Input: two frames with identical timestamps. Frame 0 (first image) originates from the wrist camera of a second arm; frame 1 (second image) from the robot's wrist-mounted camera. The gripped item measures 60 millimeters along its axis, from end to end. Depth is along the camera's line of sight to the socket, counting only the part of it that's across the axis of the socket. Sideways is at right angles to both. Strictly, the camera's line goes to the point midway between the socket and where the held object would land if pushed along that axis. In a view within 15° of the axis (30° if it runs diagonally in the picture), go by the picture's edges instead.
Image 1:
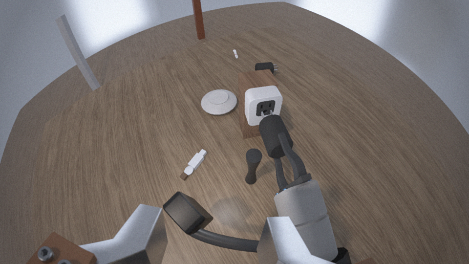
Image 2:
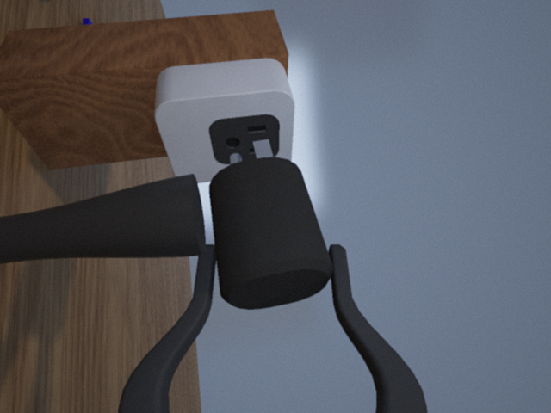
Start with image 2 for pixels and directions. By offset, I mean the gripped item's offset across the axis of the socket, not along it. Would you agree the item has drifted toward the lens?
Yes
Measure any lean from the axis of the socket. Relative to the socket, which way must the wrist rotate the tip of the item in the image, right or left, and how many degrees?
Right, 2 degrees
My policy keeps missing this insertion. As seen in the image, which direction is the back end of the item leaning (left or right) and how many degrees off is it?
Right, 2 degrees
